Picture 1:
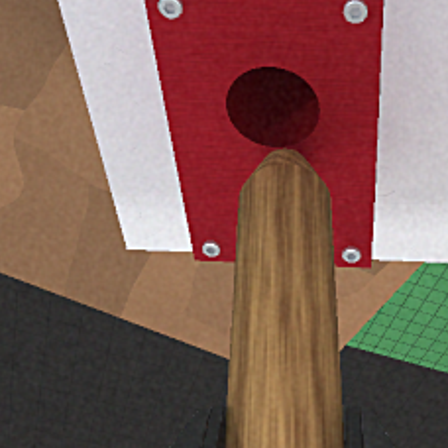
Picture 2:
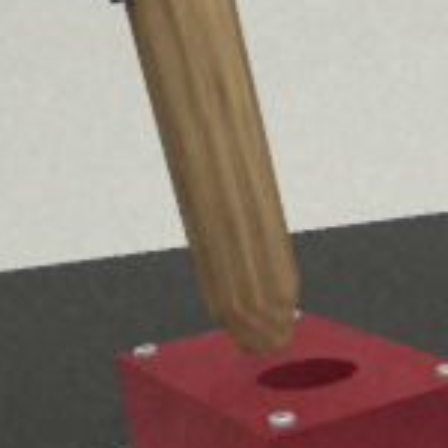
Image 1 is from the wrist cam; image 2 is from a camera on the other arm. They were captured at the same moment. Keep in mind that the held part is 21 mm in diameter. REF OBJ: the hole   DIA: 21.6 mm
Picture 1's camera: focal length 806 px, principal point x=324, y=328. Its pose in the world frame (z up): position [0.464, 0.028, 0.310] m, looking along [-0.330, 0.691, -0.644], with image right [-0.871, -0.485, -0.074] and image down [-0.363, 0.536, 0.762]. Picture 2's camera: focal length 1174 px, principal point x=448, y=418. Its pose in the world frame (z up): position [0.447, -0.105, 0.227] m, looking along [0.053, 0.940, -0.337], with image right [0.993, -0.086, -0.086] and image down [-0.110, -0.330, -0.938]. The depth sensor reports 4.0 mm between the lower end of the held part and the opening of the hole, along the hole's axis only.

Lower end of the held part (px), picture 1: x=285, y=167
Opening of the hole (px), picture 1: x=272, y=108
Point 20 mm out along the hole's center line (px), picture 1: x=262, y=164
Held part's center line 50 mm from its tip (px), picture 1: x=284, y=327
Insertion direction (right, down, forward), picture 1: [0.07, -0.76, 0.64]
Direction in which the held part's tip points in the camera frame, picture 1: [-0.03, -0.76, 0.65]
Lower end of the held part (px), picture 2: x=265, y=346
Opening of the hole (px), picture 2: x=307, y=373
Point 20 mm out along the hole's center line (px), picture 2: x=295, y=281
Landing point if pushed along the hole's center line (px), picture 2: x=267, y=363
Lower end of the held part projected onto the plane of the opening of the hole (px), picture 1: x=286, y=157
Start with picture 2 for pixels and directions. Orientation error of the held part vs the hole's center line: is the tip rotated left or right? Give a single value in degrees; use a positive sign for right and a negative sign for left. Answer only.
5
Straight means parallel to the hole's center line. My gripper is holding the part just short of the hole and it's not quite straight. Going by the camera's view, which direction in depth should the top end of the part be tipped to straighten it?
Away from the camera
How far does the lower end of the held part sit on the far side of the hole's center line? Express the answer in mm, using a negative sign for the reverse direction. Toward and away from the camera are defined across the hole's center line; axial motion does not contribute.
11.2
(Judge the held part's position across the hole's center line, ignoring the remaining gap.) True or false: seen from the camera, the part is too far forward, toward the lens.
False
